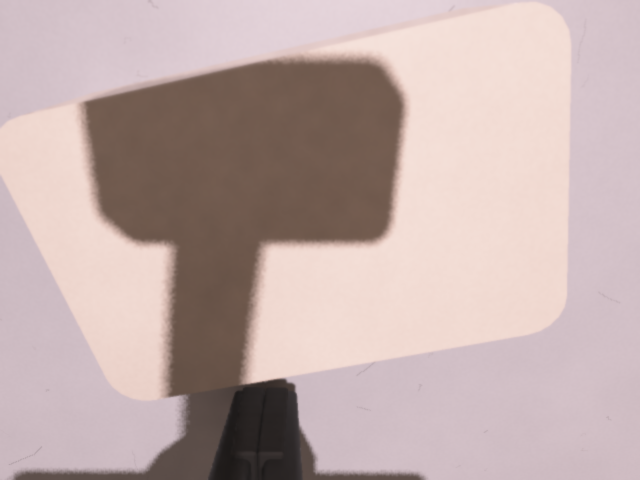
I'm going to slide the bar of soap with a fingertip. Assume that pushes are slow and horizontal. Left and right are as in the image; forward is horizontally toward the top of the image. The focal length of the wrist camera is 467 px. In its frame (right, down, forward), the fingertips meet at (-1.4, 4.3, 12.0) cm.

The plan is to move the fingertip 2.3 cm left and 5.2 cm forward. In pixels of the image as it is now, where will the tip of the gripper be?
(144, 222)

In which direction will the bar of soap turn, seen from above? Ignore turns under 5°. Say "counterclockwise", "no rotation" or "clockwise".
clockwise
